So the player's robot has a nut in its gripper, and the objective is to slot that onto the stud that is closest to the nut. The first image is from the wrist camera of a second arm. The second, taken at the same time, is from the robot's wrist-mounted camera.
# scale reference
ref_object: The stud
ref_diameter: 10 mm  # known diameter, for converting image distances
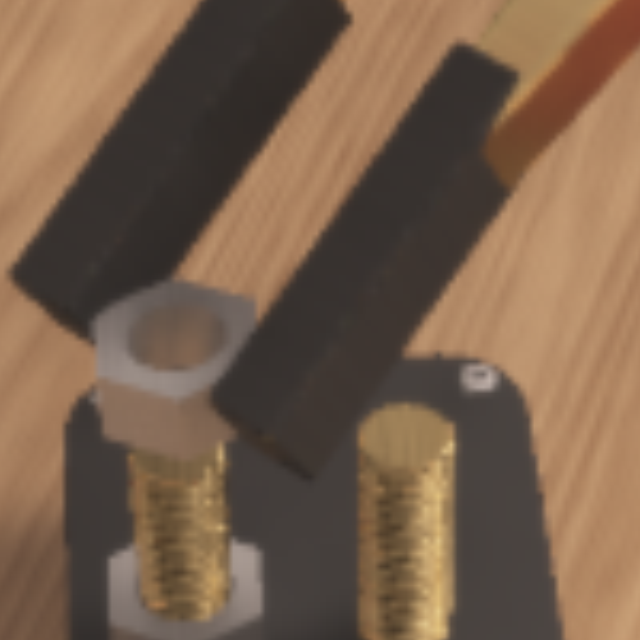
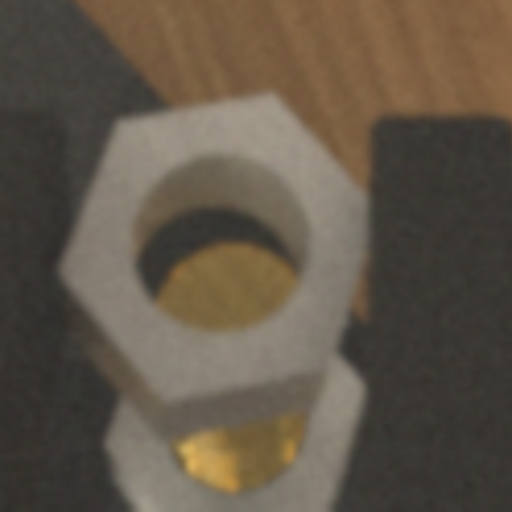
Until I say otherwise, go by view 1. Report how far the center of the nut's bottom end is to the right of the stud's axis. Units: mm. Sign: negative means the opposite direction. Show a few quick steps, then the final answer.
Bottom at (183, 401), stud at (176, 448)
Gap along the axis ≈ 7.0 mm
Pushed straight on, it lands at (186, 450)
Its miss has a component of 9.6 px to the right
Scale that way ≈ 9.88 px/mm
Offset = 9.6 / 9.88 = 1.0 mm
So: 1.0
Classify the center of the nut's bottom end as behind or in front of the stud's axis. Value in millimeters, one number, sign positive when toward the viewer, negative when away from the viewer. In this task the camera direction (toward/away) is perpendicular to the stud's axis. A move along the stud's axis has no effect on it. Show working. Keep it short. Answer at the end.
View 1: bottom at (183, 401), stud at (176, 448)
View 2: bottom at (214, 289), stud at (231, 320)
Let g be the gap along the axis, d the offset away from view 1's camera, and s the offset to the right in view 1
s ≈ 1.0 mm
In view 1 it looks 4.7 mm out along the axis: 0.7 g + 0.71 d = 4.7
In view 2 it looks 1.8 mm out along the axis: 0.3 g - 0.75 d - 0.59 s = 1.8
Solving: g = 7.1 mm, d = -0.4 mm
So: 0.4
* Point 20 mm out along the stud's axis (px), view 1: (168, 304)
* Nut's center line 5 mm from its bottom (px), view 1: (179, 363)
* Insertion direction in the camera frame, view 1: [-0.01, 0.70, 0.71]
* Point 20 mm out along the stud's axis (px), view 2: (226, 204)
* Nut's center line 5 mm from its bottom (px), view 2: (218, 261)
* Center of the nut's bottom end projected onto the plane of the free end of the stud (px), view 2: (216, 327)
